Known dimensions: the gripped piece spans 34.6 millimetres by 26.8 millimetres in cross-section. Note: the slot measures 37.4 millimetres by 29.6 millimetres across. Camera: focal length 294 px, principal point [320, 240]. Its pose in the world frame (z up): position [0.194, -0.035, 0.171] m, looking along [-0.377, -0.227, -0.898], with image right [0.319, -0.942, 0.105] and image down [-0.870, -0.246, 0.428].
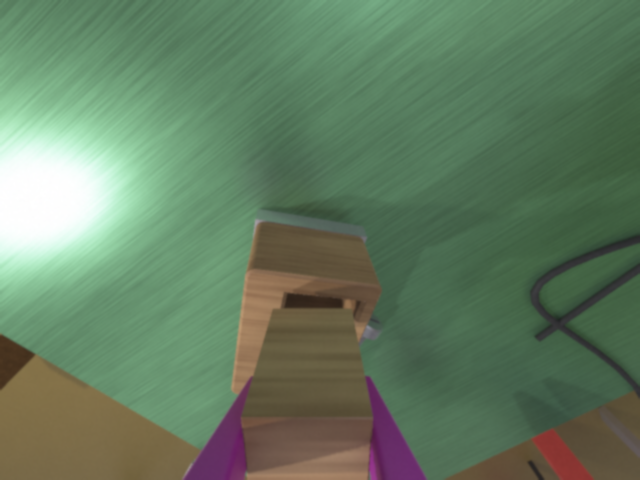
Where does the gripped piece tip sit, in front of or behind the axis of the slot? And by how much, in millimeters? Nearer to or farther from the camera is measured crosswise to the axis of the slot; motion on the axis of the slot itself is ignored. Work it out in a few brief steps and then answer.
Tip at [312, 333], slot at [318, 320]
Gap along the axis ≈ 14.2 mm
Pushed straight in, it lands at [310, 310]
Its miss has a component of 10.7 px toward the viewer
Scale that way ≈ 1.4 px/mm
Offset = 10.7 / 1.4 = 7.6 mm
So: 7.6 mm in front
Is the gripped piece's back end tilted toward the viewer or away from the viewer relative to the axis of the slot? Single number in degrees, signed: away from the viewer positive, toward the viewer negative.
-15
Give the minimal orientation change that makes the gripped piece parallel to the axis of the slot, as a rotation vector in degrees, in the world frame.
[9, -13, 1]
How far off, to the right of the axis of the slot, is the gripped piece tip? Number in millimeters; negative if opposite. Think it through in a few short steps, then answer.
Tip at [312, 333], slot at [318, 320]
Gap along the axis ≈ 14.2 mm
Pushed straight in, it lands at [310, 310]
Its miss has a component of 7.1 px to the left
Scale that way ≈ 1.99 px/mm
Offset = 7.1 / 1.99 = 3.6 mm
So: -3.6
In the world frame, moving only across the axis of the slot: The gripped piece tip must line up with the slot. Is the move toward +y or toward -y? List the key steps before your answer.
Move to the right ≈ 3.6 mm, along [0.38, -0.93, 0.03]
Move away from the viewer ≈ 7.6 mm, along [-0.92, -0.38, -0.12]
y: 3.6 × -0.93 + 7.6 × -0.38 = -6.2 mm
So: -y
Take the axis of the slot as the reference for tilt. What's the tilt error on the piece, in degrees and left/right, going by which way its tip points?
4° right
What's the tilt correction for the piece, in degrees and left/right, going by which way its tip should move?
4° left
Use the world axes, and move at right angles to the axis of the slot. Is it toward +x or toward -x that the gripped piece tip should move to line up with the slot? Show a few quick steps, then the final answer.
Move to the right ≈ 3.6 mm, along [0.38, -0.93, 0.03]
Move away from the viewer ≈ 7.6 mm, along [-0.92, -0.38, -0.12]
x: 3.6 × 0.38 + 7.6 × -0.92 = -5.6 mm
So: -x
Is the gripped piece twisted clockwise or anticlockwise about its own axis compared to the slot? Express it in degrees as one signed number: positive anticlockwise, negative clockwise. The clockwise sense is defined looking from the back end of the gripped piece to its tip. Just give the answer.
12
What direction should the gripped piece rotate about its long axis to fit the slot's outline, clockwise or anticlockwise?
Clockwise
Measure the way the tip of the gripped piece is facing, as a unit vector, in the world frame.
[-0.10, -0.14, -0.98]
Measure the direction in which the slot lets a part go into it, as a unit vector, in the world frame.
[0.12, 0.01, -0.99]
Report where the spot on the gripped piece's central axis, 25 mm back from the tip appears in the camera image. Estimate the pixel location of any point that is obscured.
[310, 374]
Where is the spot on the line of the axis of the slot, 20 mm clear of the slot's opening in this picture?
[322, 354]
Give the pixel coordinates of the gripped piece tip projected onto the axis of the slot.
[321, 343]
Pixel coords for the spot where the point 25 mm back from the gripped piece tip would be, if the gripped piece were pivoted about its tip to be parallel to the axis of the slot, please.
[316, 386]
